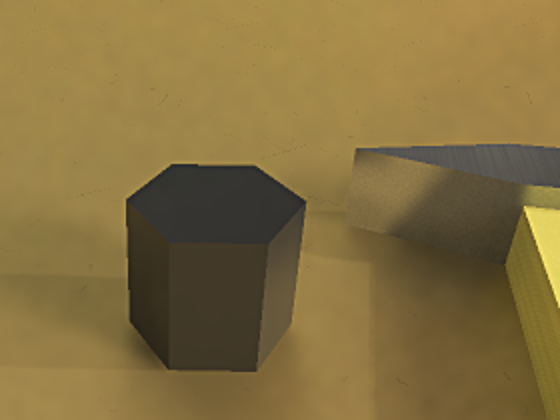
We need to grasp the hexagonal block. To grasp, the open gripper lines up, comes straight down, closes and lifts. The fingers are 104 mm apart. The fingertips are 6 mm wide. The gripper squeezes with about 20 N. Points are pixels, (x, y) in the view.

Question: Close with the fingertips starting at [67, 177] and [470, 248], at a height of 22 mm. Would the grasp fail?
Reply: Yes.
